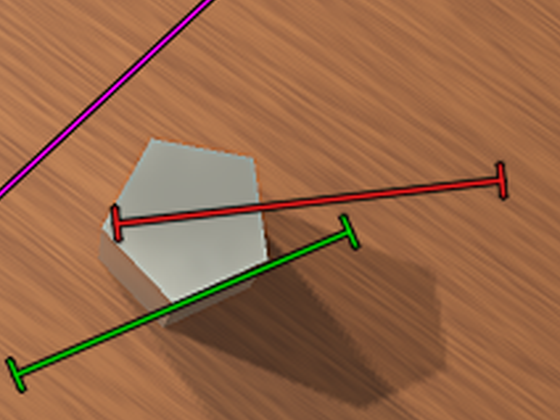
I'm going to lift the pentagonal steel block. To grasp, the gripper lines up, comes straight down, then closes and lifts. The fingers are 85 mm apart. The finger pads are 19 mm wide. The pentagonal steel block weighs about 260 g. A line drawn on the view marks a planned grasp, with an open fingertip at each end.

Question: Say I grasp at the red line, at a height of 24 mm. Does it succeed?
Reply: No
